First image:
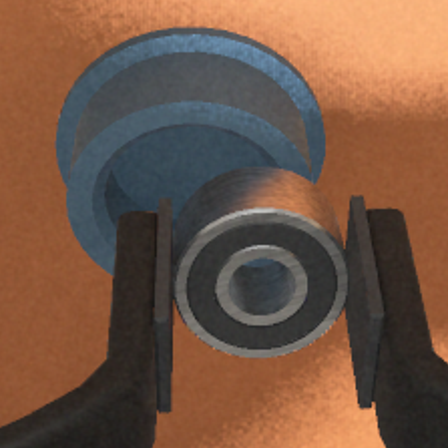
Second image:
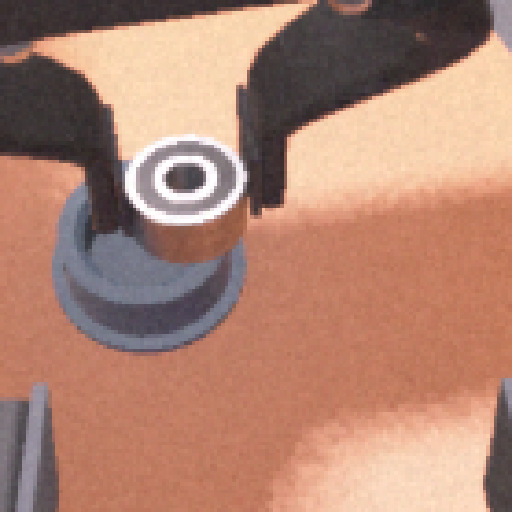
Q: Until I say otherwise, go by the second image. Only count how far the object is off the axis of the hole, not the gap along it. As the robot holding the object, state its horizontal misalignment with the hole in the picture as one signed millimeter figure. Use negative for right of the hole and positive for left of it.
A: -7 mm
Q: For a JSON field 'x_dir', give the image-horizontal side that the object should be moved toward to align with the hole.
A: left
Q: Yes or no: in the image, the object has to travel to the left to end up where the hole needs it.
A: Yes
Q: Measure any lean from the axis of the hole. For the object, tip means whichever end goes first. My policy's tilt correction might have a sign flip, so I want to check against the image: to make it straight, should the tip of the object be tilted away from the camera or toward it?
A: The tip should be tilted away from the camera.
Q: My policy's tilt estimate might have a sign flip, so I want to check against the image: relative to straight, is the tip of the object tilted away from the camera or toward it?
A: The tip is tilted toward the camera.
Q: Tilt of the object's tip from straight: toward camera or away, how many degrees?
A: Toward, 9°
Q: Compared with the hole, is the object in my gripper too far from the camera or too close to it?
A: It's too close to the camera.
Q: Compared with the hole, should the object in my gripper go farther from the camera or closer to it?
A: It should go farther from the camera.
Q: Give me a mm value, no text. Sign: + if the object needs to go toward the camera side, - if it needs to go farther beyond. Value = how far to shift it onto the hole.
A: -2
